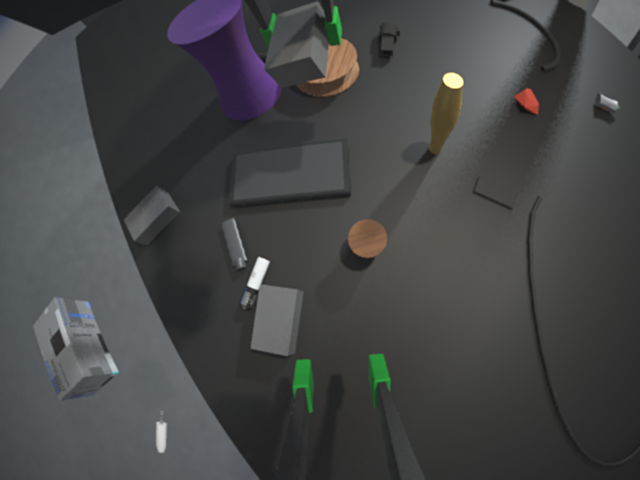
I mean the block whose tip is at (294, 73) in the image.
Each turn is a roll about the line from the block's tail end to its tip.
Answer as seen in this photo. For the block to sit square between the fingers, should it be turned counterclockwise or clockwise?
clockwise

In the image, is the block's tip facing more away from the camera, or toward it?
toward
